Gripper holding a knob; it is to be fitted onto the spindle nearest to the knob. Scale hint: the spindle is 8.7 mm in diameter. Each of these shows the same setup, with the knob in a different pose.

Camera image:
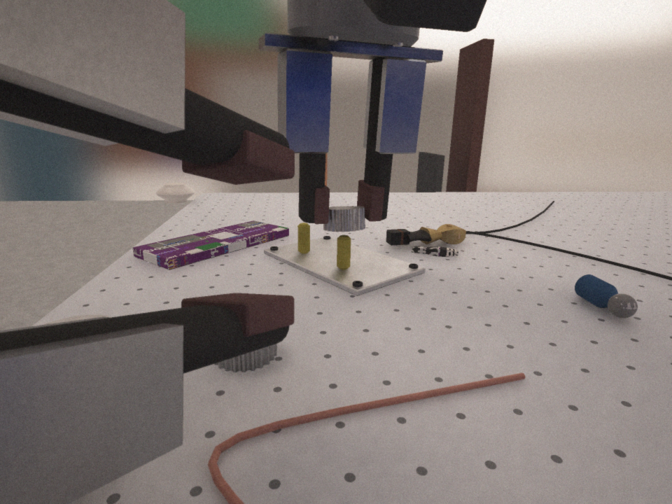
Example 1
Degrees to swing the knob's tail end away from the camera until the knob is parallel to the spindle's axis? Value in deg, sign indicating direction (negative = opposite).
-6
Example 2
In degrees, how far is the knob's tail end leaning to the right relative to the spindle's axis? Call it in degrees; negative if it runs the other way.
-3
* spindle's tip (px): (344, 236)
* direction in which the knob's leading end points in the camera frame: [0.03, 0.98, 0.19]

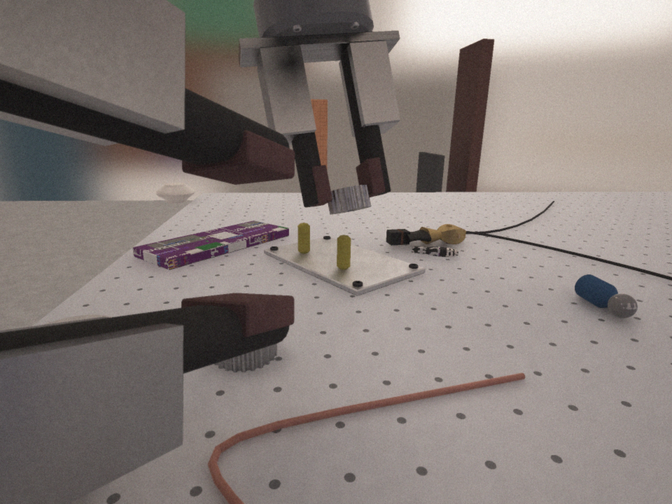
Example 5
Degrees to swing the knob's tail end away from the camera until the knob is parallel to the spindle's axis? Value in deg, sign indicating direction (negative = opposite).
-15
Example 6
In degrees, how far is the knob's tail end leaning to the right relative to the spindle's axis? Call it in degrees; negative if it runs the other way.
-12
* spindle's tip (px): (344, 236)
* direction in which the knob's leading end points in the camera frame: [0.19, 0.98, 0.04]

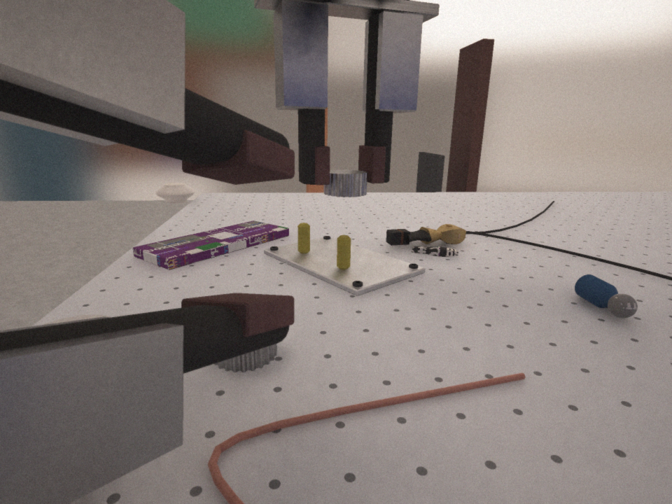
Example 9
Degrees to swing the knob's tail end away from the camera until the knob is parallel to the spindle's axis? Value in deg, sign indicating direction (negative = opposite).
0
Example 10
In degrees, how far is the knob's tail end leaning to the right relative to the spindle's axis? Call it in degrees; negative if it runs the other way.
0
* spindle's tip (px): (344, 236)
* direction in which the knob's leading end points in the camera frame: [-0.02, 0.96, 0.30]
